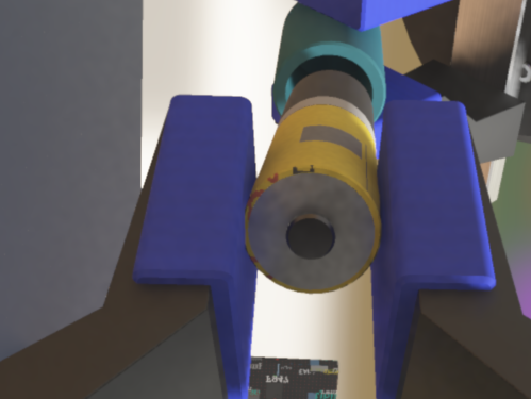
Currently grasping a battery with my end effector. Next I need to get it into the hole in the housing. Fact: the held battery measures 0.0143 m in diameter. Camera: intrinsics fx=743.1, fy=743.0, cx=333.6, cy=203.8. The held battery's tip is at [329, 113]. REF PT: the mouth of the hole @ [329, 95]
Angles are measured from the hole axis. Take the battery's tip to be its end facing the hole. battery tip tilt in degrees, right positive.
2
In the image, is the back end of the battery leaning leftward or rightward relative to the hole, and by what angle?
Leftward, 2°
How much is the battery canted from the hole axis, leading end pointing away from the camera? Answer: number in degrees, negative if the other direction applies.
16
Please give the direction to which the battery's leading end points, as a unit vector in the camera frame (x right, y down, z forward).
[0.03, -0.36, 0.93]
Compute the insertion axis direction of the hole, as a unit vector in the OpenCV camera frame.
[0.01, -0.60, 0.80]
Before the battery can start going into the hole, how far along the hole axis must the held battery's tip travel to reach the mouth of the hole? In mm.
6.2 mm
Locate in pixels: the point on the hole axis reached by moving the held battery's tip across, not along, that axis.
[328, 113]
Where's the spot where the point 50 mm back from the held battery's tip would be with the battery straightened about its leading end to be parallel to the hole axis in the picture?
[321, 341]
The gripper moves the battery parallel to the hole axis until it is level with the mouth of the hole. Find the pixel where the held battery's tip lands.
[330, 94]
